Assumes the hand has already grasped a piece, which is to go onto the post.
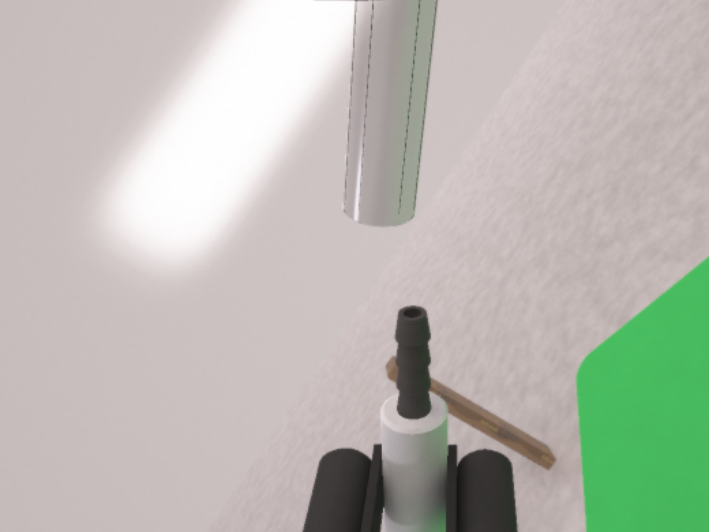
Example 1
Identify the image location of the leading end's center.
(379, 211)

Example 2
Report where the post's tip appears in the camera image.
(412, 312)

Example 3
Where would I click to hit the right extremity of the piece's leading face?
(414, 214)

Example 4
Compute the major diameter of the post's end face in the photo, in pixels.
29

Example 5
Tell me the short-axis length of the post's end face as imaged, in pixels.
15

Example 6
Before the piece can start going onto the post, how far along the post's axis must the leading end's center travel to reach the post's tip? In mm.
16.6 mm

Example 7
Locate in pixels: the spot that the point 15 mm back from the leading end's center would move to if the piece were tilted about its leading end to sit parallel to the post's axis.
(375, 117)

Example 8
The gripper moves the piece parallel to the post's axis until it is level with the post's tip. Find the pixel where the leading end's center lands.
(382, 304)

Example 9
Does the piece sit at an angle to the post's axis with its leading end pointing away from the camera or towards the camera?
away

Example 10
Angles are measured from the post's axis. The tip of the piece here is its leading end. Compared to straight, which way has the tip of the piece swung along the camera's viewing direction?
Away from the camera

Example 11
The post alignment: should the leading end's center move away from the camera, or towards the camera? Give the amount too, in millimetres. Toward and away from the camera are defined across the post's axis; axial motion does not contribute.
3.1 mm towards

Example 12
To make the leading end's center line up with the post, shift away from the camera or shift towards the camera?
towards

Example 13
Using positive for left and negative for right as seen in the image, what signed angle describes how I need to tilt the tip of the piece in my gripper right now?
-6°

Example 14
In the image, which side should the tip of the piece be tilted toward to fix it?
Right
